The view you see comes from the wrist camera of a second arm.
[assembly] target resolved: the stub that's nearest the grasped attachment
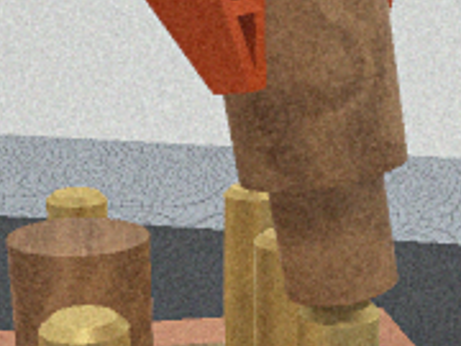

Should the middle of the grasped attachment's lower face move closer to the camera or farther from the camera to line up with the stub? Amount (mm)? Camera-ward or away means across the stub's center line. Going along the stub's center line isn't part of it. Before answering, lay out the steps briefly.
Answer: Bottom at [342, 286], stub at [339, 301]
Gap along the axis ≈ 3.0 mm
Pushed straight on, it lands at [341, 301]
Its miss has a component of 0.5 px closer to the camera
Scale that way ≈ 1.84 px/mm
Offset = 0.5 / 1.84 = 0.3 mm
Answer: Farther, 0.3 mm
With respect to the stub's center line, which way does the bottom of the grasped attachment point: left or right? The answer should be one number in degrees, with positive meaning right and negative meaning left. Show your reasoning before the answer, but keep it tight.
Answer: Bottom at [342, 286]
30 mm back along its center line: [316, 124]
If it were straight, that would be at [347, 122]
The difference has a component of 31.3 px left
At about 5.78 px/mm, that's 31.3 / 5.78 = 5.4 mm
Its top leans asin(5.4 / 30) = 10° that way, so its bottom points right
Answer: 10
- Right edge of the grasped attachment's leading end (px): [398, 278]
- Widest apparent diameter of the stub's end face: 61 px
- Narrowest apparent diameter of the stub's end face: 21 px
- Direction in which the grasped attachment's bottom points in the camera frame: [0.16, 0.93, 0.34]
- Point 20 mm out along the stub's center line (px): [343, 195]
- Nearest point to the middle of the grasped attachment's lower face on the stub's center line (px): [340, 285]
